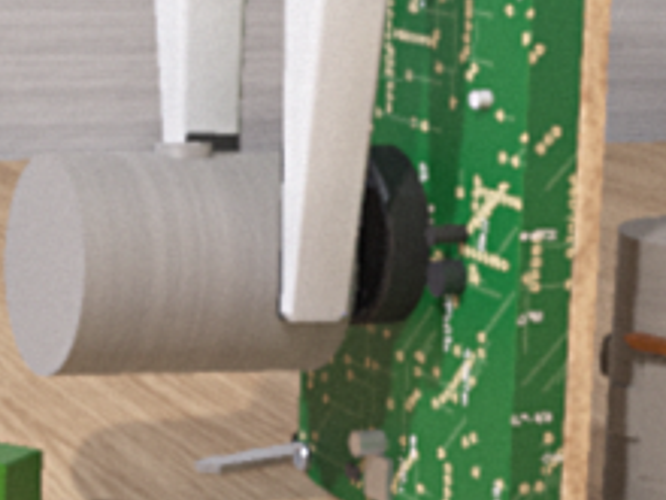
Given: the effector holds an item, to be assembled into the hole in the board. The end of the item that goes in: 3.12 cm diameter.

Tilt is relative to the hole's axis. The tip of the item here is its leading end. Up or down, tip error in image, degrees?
Down 2°
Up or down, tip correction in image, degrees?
Up 2°
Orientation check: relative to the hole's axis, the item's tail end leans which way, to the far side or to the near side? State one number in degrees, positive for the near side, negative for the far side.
+1
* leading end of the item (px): (341, 261)
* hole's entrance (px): (348, 235)
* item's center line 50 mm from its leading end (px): (121, 263)
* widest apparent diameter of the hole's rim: 152 px
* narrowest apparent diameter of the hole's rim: 68 px
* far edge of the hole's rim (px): (315, 237)
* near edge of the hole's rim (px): (383, 233)
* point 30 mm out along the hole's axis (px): (218, 242)
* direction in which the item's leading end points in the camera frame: [0.88, 0.04, 0.46]
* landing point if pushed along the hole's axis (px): (346, 261)
